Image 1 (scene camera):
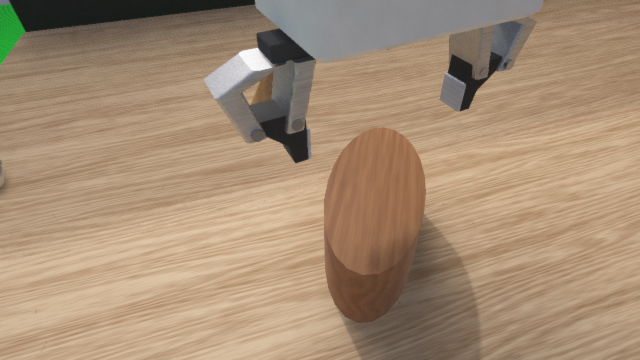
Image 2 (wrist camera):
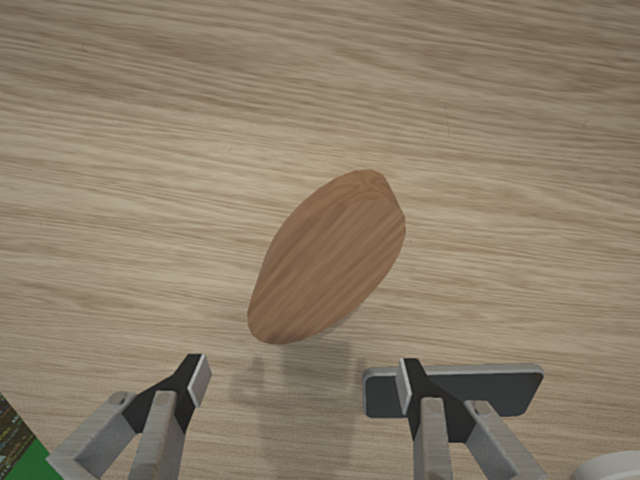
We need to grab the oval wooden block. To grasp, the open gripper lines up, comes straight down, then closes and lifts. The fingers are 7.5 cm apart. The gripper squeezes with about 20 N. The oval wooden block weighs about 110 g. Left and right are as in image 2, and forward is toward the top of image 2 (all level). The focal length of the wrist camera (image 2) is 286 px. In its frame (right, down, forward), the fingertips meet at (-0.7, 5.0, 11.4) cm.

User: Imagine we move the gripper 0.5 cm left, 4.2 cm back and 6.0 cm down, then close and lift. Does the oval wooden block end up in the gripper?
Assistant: No.
